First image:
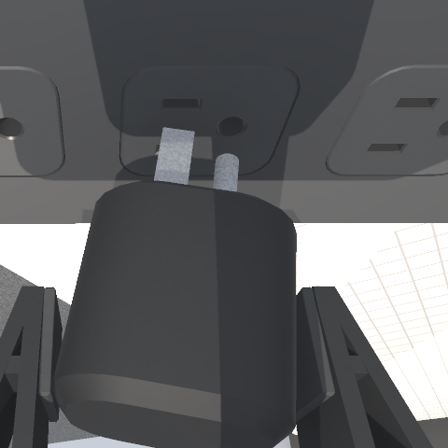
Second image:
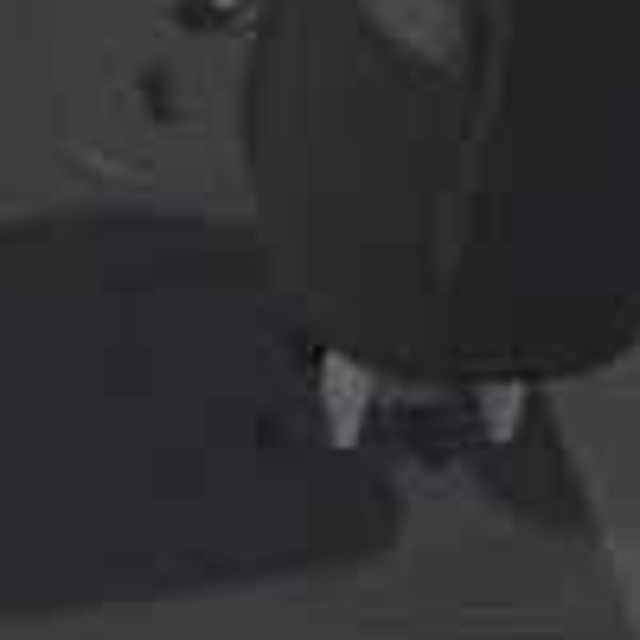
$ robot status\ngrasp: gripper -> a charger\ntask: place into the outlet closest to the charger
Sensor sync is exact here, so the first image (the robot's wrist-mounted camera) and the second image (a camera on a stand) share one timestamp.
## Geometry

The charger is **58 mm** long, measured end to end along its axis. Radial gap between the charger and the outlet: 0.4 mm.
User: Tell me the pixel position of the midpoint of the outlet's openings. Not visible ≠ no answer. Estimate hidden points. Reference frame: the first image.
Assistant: (202, 128)
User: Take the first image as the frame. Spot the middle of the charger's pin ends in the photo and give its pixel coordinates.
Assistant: (199, 155)
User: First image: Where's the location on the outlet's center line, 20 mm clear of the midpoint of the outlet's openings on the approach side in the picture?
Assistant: (212, 208)
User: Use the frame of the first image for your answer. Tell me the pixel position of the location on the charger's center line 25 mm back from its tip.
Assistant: (186, 256)
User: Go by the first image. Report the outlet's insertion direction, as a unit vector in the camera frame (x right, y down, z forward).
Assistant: [0.00, -0.87, 0.50]
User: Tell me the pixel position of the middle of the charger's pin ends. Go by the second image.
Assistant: (400, 366)
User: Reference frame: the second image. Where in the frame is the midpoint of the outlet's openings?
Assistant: (337, 396)
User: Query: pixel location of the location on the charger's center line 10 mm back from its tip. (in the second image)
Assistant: (422, 286)
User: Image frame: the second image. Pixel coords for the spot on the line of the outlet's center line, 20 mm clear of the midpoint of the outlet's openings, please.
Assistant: (369, 202)
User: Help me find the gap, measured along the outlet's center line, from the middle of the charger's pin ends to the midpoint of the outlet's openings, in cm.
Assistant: 0.32
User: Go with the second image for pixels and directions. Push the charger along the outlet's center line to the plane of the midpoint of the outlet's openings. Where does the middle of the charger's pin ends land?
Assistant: (395, 396)
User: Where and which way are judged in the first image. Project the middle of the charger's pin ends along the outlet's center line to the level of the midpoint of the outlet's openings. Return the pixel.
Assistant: (197, 144)
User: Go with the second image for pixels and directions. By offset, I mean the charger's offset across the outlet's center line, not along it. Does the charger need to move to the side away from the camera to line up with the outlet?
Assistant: No
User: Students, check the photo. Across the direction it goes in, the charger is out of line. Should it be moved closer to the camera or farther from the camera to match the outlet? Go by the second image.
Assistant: Closer
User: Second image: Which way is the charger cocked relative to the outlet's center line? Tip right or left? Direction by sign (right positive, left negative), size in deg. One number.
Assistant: -3.1
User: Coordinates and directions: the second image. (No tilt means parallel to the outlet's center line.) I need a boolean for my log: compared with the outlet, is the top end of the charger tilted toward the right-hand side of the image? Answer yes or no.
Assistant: yes
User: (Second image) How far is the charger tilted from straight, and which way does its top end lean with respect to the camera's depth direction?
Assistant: 10.2 degrees, top end toward the camera
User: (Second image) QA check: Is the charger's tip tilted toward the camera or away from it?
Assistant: The tip is tilted 10.2° away from the camera.
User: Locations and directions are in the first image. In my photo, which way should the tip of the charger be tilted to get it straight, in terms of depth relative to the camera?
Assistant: Toward the camera
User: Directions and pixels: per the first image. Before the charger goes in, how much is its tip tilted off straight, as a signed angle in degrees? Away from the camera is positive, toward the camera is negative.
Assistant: +3.0°
